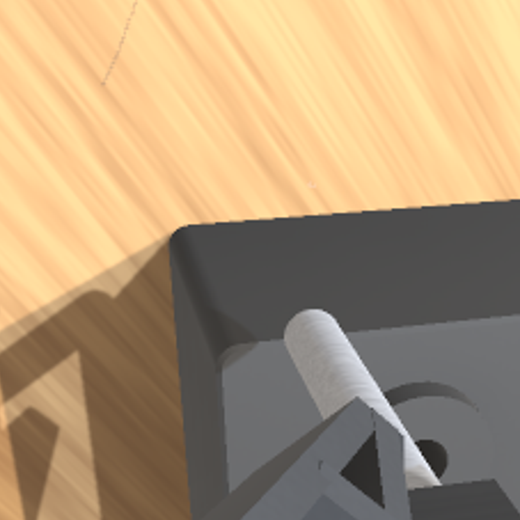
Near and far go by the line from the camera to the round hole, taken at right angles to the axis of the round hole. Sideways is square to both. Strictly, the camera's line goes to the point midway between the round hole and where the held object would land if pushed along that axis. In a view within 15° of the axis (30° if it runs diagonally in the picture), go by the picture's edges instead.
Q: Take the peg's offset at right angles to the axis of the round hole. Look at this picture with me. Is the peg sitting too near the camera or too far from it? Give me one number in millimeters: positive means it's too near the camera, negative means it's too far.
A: +27 mm

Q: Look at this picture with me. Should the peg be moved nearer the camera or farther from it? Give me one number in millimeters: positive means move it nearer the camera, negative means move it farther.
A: -27 mm

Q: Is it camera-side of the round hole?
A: Yes.

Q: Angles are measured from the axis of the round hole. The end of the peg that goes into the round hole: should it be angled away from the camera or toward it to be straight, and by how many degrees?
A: Toward the camera, 6°

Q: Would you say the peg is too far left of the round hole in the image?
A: Yes

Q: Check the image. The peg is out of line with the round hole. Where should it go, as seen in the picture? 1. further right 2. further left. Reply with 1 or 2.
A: 1
